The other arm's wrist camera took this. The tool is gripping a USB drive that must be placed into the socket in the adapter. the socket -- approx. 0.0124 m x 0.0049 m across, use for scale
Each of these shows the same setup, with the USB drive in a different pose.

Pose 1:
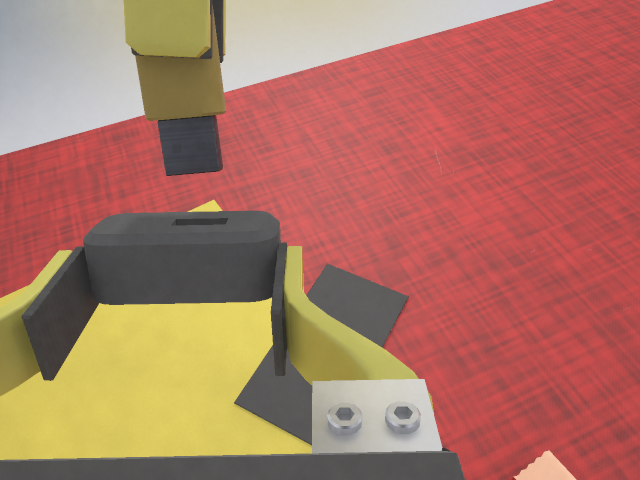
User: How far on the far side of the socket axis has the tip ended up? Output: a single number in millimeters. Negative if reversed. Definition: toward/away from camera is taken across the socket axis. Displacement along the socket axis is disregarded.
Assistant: 0
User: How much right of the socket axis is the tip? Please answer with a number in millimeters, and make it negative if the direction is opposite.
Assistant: 0
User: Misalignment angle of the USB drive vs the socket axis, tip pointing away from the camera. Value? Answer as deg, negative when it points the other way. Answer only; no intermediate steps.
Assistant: -6
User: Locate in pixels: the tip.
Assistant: [195, 172]
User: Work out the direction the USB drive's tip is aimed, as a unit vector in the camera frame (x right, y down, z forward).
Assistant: [0.09, 0.97, 0.25]

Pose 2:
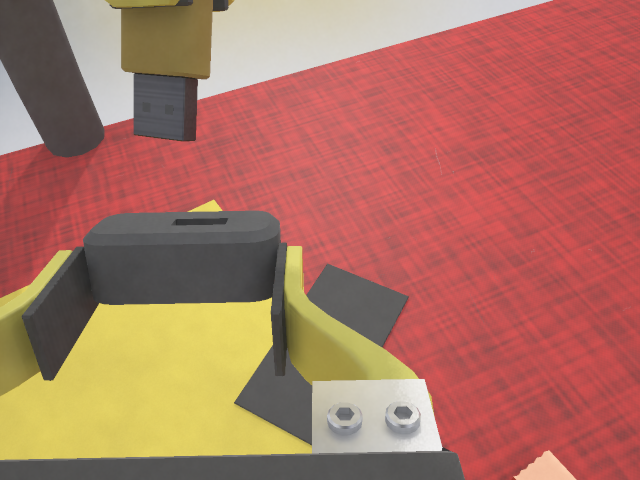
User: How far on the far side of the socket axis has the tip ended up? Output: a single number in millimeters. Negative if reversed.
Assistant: -9
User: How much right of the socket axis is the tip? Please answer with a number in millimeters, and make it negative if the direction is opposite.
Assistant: -6
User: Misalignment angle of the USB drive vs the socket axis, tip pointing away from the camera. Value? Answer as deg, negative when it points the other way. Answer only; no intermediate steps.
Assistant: -4
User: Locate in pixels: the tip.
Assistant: [164, 138]
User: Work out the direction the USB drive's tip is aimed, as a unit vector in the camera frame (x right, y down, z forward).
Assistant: [-0.09, 0.97, 0.24]

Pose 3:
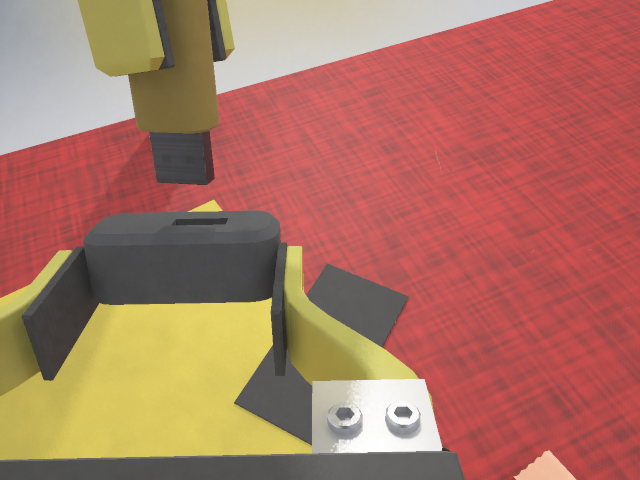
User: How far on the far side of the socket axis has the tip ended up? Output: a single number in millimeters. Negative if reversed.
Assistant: 0
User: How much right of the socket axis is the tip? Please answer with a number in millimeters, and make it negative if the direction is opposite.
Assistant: -2
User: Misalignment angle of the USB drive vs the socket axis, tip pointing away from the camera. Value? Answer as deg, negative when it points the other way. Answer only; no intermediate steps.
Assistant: +5
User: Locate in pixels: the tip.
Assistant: [186, 180]
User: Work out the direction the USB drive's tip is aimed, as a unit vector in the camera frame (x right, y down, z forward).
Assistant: [0.02, 0.90, 0.43]

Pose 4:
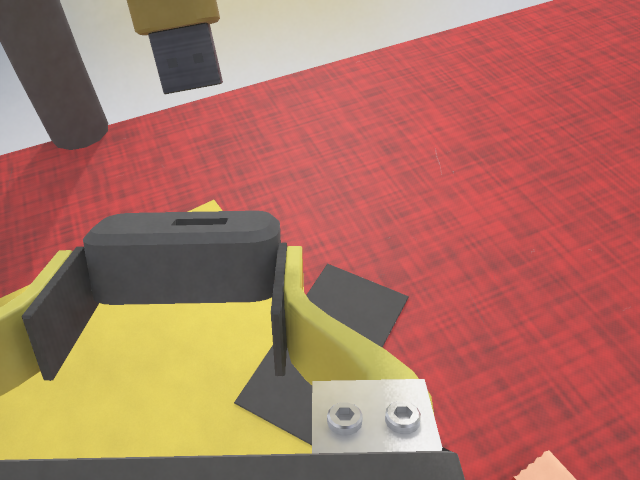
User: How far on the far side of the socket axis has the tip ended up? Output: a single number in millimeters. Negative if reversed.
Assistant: -2
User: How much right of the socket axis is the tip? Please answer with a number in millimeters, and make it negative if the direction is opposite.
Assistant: +1
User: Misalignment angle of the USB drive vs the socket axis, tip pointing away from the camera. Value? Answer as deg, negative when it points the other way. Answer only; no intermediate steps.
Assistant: -2
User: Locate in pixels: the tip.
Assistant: [194, 88]
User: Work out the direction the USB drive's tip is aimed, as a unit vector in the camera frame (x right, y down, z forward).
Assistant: [0.17, 0.93, 0.33]

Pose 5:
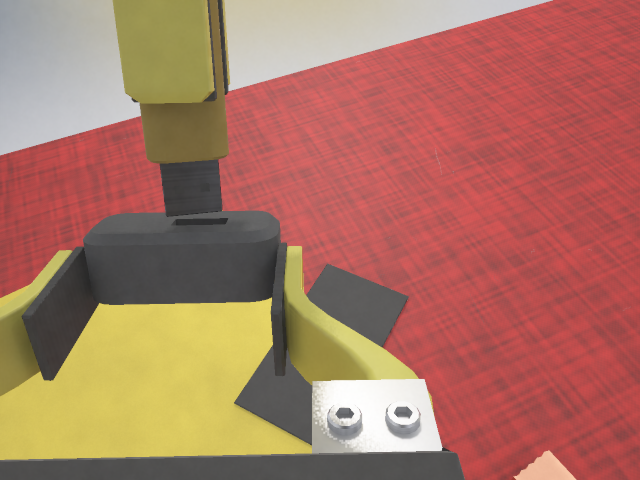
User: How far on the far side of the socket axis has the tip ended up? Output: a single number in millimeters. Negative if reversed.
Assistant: -5
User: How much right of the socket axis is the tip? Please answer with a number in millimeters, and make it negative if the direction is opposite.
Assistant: -1
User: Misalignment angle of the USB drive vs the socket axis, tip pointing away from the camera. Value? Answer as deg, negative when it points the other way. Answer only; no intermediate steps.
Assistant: +1
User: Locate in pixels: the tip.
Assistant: [194, 211]
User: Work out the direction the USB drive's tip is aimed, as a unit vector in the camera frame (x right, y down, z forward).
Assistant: [0.02, 0.94, 0.35]
